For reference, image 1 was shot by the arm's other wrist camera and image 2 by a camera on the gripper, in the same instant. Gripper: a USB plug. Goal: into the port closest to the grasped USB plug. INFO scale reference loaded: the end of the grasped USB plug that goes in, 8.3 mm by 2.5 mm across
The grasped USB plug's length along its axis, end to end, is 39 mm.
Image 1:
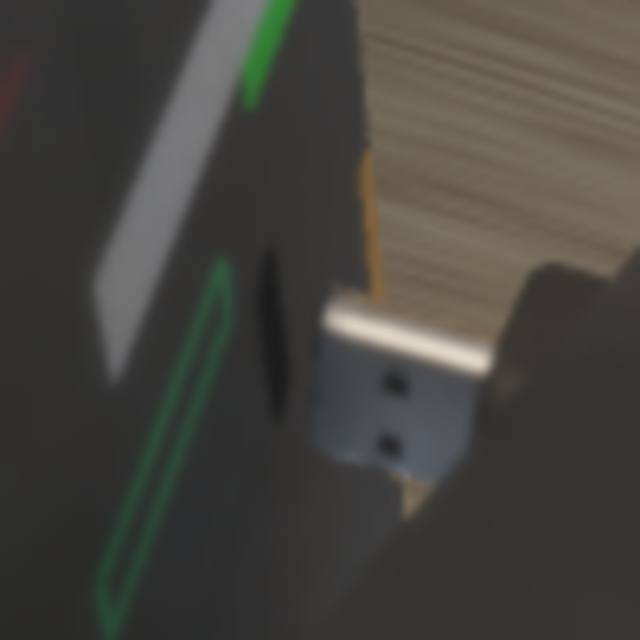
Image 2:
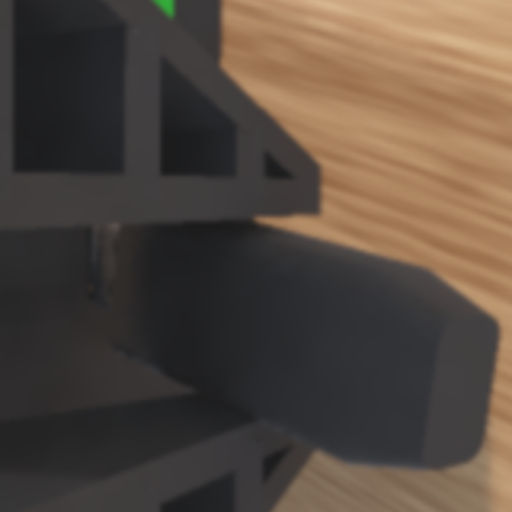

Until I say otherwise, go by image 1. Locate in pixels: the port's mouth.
(274, 337)
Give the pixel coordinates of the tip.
(321, 369)
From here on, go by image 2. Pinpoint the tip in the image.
(106, 259)
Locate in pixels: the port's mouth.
(101, 255)
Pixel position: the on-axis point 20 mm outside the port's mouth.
(270, 274)
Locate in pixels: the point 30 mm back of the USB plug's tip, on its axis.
(351, 351)
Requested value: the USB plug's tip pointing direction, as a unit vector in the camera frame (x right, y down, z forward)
[-0.65, -0.18, 0.73]
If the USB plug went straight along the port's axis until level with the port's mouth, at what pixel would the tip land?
(90, 257)
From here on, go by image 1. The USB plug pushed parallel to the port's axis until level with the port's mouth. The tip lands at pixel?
(265, 363)
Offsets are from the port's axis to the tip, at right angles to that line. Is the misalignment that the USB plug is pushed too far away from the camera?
No
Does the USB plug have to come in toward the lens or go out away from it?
out
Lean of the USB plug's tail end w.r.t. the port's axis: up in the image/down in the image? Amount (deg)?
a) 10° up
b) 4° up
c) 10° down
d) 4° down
c
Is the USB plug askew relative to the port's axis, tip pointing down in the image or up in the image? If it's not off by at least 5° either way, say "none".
up
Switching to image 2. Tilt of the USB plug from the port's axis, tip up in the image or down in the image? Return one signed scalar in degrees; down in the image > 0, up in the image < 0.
-8
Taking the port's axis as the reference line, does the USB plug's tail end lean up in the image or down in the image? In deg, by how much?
down, 8°
